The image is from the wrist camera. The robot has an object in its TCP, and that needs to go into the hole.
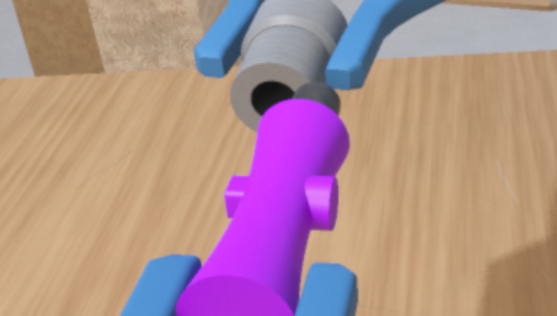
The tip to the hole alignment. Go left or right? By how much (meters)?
0.0066 m left

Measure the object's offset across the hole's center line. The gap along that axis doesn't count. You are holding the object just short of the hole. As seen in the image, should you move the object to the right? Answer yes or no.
No

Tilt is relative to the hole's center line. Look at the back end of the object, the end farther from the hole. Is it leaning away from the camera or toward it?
Toward it

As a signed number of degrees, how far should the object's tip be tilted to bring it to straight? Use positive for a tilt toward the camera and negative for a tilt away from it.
+3°

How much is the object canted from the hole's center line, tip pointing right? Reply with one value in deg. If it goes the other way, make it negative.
1

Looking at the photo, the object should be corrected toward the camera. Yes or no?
No

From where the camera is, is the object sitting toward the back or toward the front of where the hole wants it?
front
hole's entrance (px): [274, 101]
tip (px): [317, 101]
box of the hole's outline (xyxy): [250, 80, 298, 121]
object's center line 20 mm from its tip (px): [290, 175]
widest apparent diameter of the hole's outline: 49 px
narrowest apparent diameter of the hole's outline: 39 px
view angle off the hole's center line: 37°
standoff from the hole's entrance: 0.0043 m
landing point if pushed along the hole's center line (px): [322, 86]
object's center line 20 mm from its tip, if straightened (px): [291, 182]
